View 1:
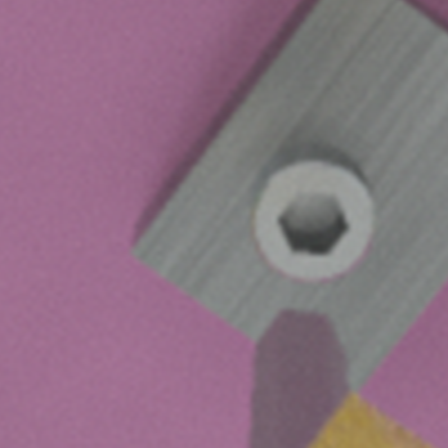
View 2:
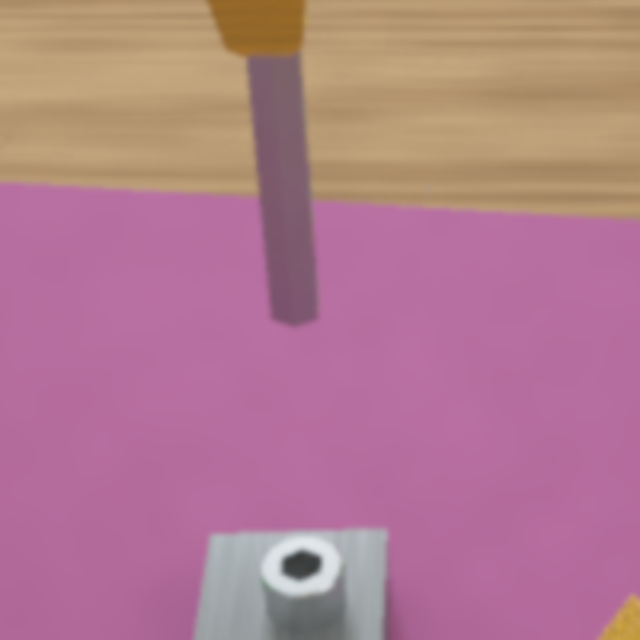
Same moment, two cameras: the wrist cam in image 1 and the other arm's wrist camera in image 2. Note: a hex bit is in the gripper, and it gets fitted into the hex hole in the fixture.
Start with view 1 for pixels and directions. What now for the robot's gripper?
Move the hex bit 2.6 mm to the right and 2.9 mm toward the bottom of the picture. Then push it straight in.
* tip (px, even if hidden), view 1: [300, 347]
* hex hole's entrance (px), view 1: [313, 223]
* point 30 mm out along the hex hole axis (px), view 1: [325, 316]
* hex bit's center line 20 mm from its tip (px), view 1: [301, 436]
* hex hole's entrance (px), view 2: [301, 565]
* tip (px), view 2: [295, 313]
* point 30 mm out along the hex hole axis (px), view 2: [279, 410]
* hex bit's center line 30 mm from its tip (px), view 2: [278, 108]
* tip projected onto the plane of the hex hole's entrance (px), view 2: [327, 568]
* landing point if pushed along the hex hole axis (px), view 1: [286, 195]
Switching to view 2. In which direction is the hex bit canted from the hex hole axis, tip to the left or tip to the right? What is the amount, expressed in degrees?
left, 2°
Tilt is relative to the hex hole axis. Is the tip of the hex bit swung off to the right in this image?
No.
